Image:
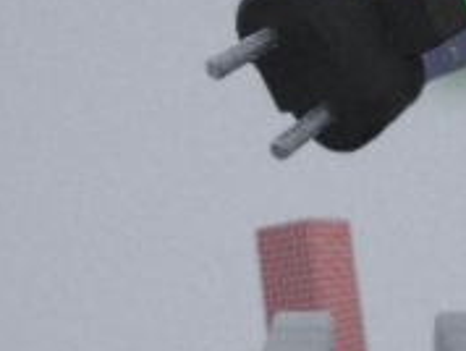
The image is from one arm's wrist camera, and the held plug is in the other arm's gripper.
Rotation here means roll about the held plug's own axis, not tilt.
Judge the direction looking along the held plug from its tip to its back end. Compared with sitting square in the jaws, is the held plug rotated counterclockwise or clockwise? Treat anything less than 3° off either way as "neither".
counterclockwise

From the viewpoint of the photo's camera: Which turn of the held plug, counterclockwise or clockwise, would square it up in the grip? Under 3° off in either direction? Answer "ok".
clockwise

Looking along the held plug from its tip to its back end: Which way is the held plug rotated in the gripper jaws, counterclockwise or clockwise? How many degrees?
12° counterclockwise

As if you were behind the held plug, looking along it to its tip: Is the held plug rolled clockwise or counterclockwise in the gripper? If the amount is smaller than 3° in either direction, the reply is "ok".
clockwise
